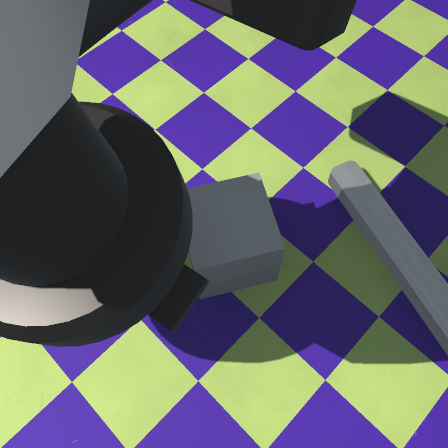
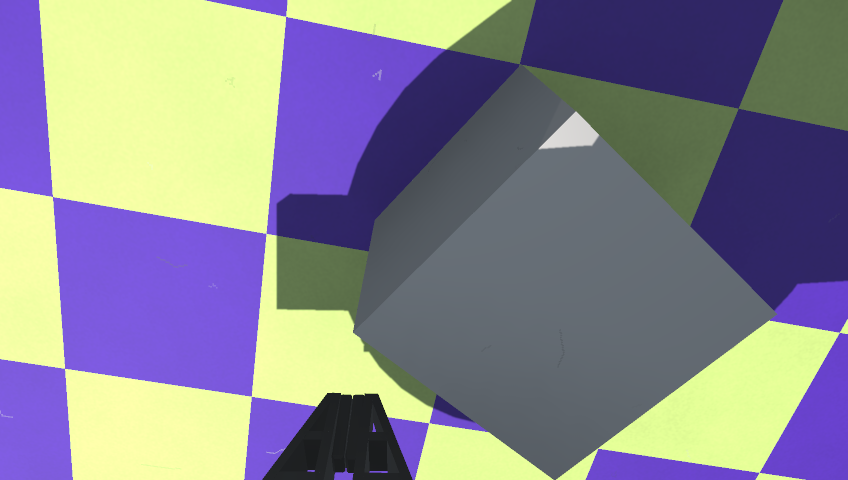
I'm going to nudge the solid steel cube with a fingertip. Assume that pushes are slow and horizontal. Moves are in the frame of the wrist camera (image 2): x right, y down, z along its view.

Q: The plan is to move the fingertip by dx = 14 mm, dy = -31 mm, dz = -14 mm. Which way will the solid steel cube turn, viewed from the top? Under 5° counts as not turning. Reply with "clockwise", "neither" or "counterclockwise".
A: clockwise
